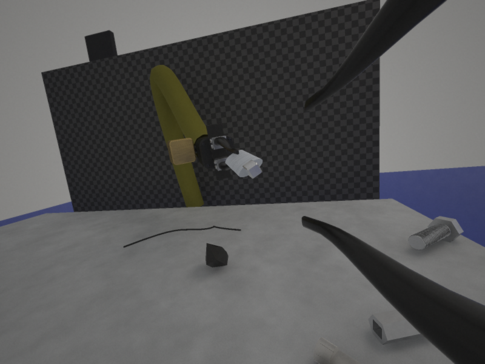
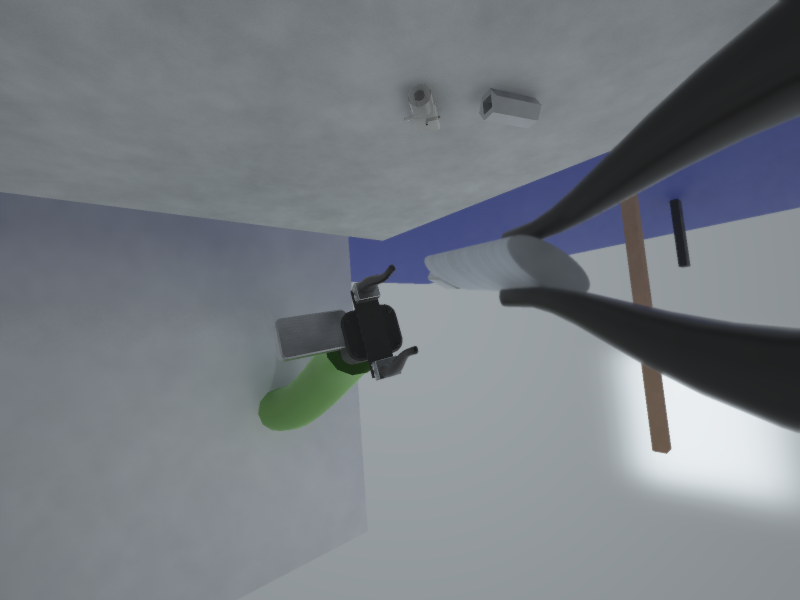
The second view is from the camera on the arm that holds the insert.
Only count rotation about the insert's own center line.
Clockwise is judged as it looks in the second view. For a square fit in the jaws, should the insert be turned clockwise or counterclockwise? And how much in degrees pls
counterclockwise, 23.7 degrees
